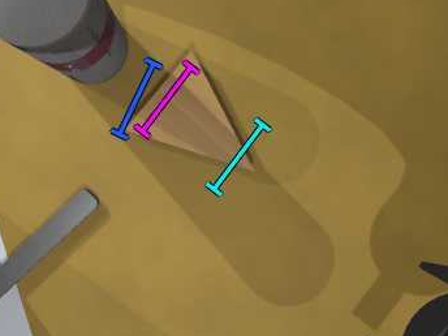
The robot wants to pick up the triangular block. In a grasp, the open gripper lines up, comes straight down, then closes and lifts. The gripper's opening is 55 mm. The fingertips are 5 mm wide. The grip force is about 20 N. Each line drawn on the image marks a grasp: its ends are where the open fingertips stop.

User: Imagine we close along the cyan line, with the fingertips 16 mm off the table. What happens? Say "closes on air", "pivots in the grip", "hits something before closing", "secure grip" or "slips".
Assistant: secure grip
